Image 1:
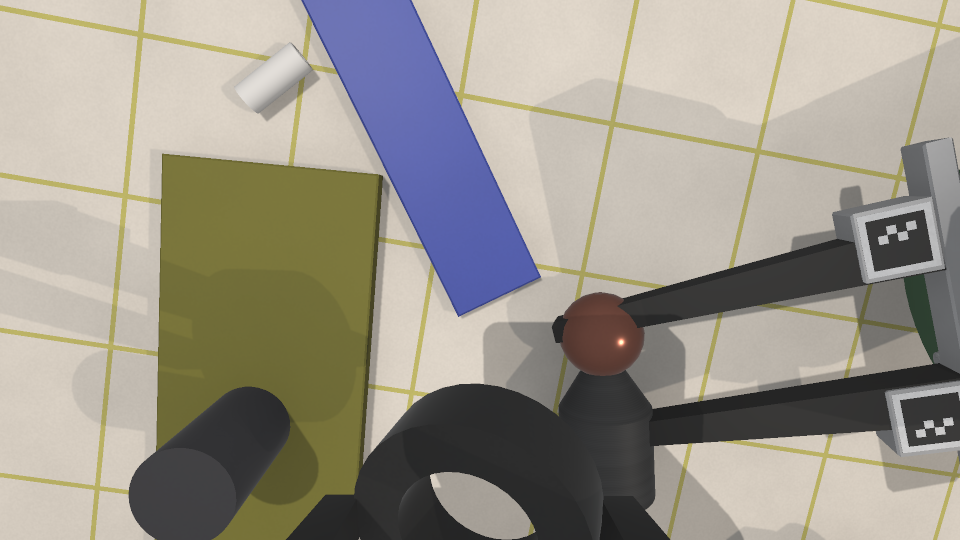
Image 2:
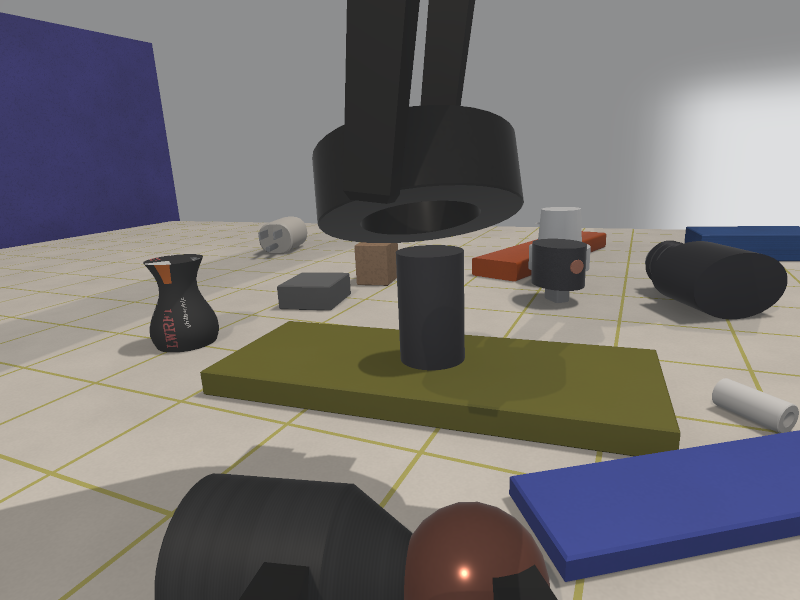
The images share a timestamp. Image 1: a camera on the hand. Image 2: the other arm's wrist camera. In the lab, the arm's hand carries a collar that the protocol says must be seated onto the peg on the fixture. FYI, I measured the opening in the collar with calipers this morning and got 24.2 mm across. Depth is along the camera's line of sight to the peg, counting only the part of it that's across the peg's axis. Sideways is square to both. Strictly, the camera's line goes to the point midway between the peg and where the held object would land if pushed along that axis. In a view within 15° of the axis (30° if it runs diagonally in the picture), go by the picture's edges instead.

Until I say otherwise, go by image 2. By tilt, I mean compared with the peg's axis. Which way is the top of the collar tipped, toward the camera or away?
away
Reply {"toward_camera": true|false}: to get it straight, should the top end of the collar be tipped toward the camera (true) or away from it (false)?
{"toward_camera": true}
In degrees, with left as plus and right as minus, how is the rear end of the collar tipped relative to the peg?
+4°
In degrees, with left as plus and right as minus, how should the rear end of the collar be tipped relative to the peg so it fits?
-4°
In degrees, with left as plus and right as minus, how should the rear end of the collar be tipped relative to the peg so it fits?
-4°
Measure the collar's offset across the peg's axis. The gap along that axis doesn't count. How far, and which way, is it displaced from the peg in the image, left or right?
2 mm left
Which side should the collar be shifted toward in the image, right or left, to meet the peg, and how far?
Right, 2 mm
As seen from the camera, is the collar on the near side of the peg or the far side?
near
